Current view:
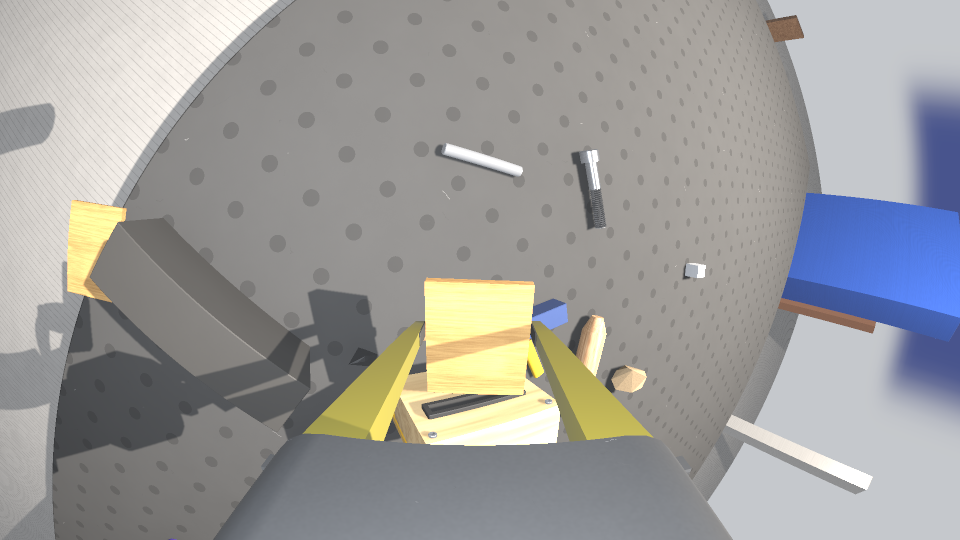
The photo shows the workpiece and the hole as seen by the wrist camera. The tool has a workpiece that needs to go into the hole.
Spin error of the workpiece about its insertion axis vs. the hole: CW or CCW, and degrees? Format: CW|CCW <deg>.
CW 26.3
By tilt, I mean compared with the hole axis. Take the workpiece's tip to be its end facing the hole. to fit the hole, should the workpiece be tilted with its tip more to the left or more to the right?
right
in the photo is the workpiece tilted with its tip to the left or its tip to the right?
left
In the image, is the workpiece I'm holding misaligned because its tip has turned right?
No
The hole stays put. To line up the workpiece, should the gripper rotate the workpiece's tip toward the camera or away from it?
Rotate the tip 6.0° toward the camera.
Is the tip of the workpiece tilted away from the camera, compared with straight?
Yes
